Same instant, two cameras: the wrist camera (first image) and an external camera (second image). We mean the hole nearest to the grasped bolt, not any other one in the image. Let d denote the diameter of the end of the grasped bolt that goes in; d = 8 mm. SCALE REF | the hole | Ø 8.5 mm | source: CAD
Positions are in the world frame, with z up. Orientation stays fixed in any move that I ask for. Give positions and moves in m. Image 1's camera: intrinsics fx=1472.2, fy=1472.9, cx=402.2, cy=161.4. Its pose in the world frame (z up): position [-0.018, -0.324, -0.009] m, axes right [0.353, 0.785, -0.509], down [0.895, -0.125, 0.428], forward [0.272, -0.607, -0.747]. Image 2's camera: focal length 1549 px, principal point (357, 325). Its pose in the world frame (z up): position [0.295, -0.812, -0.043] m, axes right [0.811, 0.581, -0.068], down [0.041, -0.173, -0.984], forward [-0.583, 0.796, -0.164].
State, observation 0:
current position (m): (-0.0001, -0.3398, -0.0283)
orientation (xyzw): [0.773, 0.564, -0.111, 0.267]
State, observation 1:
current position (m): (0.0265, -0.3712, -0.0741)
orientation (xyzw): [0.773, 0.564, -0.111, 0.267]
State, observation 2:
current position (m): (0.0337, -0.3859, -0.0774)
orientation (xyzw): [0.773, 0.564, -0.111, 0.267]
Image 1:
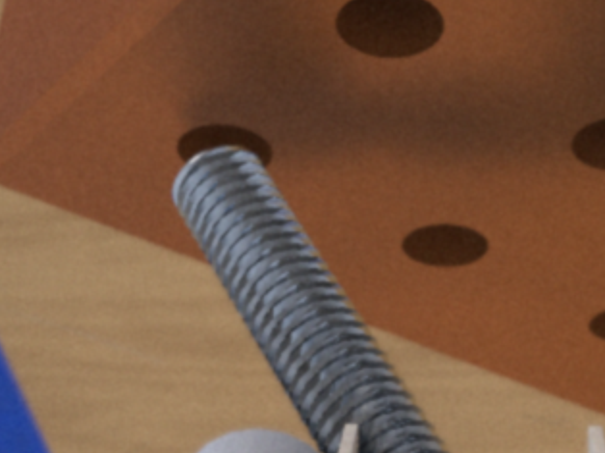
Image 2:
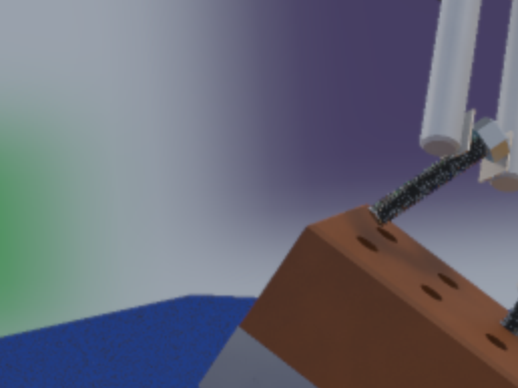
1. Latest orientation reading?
[0.773, 0.564, -0.111, 0.267]
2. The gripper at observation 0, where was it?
(-0.0001, -0.3398, -0.0283)
